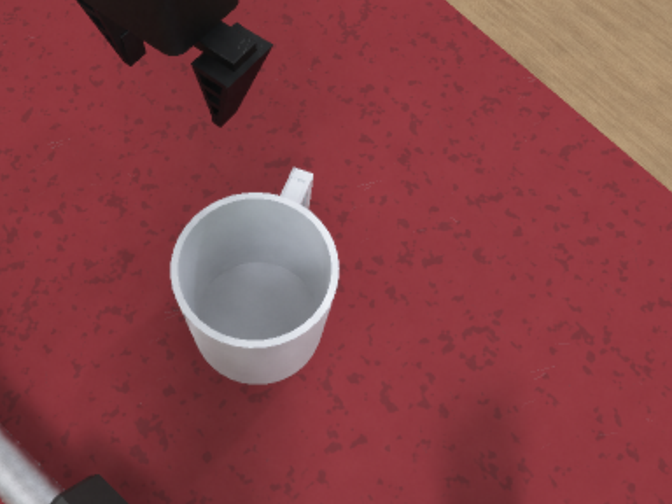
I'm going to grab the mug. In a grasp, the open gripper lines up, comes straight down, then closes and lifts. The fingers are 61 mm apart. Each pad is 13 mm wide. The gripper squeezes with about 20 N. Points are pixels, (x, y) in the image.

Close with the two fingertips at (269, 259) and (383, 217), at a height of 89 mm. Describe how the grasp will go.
The fingers miss it, and close on air.
